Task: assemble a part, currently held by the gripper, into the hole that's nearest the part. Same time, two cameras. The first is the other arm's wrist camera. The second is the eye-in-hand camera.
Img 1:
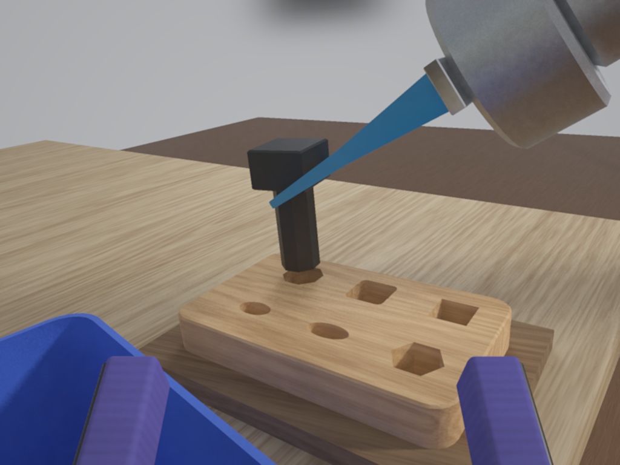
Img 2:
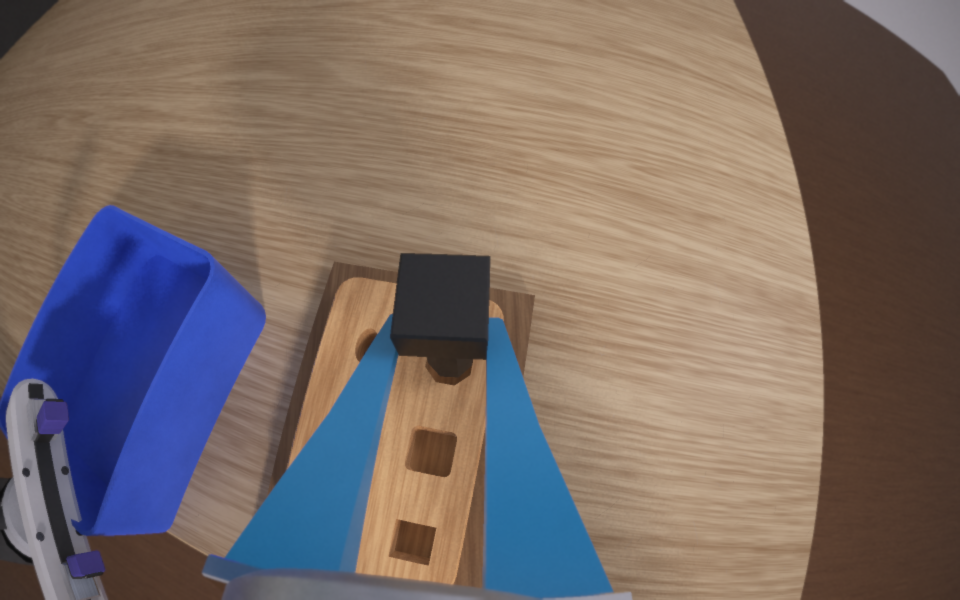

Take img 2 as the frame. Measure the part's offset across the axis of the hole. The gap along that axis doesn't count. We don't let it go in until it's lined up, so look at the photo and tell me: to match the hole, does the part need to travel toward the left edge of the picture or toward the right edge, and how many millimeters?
Toward the left edge, 1.0 mm

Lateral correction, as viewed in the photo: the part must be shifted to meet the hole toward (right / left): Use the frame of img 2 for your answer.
Left

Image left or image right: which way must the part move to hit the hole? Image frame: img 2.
Image left

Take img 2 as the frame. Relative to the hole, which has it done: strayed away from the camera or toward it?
away

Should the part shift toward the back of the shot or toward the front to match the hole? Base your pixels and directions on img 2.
Toward the front

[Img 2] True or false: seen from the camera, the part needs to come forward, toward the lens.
True
